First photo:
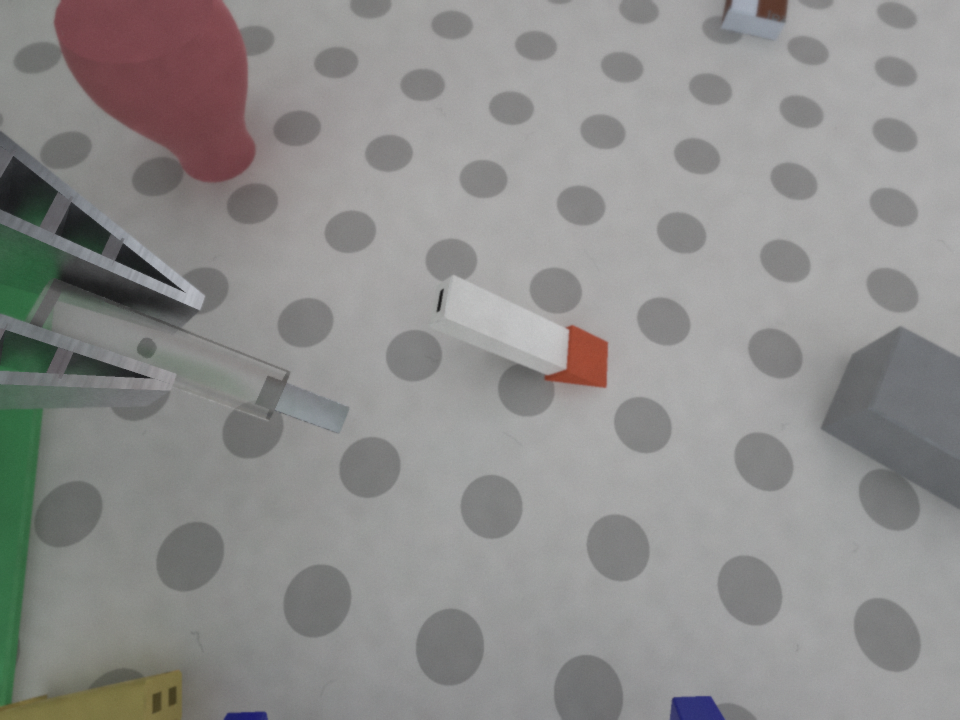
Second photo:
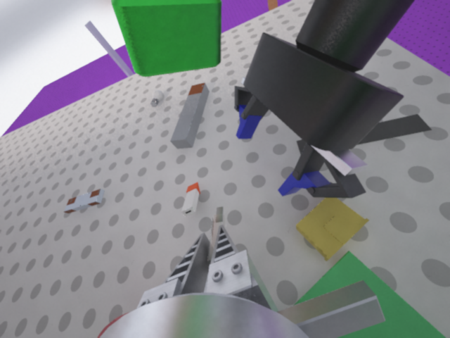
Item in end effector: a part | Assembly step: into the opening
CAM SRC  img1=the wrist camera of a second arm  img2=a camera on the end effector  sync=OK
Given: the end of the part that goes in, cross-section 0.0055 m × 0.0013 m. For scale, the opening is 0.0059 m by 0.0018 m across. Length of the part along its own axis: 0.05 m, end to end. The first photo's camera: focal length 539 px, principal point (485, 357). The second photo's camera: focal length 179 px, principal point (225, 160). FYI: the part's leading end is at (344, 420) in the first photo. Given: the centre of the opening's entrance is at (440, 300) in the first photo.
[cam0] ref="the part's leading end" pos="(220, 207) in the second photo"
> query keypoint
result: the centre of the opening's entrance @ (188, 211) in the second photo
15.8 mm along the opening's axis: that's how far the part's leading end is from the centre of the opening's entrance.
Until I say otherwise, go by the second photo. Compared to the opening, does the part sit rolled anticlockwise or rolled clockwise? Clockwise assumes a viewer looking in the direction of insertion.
clockwise
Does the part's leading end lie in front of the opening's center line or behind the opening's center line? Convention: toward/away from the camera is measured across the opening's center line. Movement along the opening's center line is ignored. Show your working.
The second photo: tip at (220, 207), opening at (188, 211)
The first photo: tip at (344, 420), opening at (440, 300)
Let g be the gap along the axis, d the offset away from the second photo's camera, and s the offset to the right in the second photo
s ≈ 27.2 mm
In the second photo it looks -8.8 mm out along the axis: 0.58 g + 0.81 d - 0.11 s = -8.8
In the first photo it looks 7.7 mm out along the axis: 0.91 g + 0.41 d + 0.03 s = 7.7
Solving: g = 15.9 mm, d = -18.6 mm
=> in front
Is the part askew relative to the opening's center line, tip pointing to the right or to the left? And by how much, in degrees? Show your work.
Tip at (220, 207)
20 mm back along its center line: (218, 225)
If it were straight, that would be at (220, 223)
The difference has a component of 1.1 px to the left
At about 1.36 px/mm, that's 1.1 / 1.36 = 0.8 mm
Its back end leans asin(0.8 / 20) = 2° that way, so its tip points to the right
=> 2° right
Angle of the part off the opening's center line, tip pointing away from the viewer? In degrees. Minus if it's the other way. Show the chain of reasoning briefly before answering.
If it were straight, the part would be seen about 33° from end-on
It's seen about 40° from end-on
Its back end leans 40 - 33 = 7° away from the viewer, so its tip points toward the viewer
=> -7
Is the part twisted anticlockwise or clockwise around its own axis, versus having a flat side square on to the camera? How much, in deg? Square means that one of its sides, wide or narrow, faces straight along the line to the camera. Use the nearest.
Can't tell exactly from this view: somewhere between 5° anticlockwise and 51° anticlockwise. A closer look or another angle would help.
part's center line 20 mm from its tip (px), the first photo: (238, 381)
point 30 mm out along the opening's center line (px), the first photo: (314, 244)
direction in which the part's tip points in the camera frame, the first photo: [0.83, 0.39, 0.40]
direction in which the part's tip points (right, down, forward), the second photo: [0.02, -0.43, 0.90]
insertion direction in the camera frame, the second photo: [-0.04, -0.31, 0.95]
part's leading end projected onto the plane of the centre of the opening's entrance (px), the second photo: (219, 197)
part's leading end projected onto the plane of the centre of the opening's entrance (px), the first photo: (415, 440)
